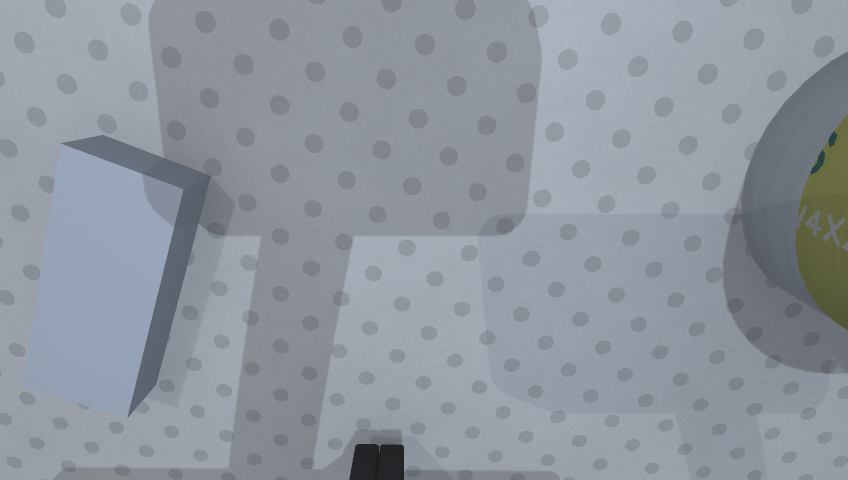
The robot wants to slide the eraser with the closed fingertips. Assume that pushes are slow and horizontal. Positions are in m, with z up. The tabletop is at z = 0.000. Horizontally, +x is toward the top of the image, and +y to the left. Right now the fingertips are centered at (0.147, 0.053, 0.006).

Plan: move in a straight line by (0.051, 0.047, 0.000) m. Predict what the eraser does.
It slides, and turns counterclockwise by about 25° (seen from above).

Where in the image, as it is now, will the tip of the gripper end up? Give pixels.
(126, 254)

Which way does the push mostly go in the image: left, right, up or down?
left

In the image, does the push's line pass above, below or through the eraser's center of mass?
Above it

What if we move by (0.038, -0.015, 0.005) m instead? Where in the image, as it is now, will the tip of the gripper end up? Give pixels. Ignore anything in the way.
(449, 322)

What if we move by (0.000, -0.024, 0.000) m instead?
(484, 461)

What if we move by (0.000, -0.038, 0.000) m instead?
(548, 461)
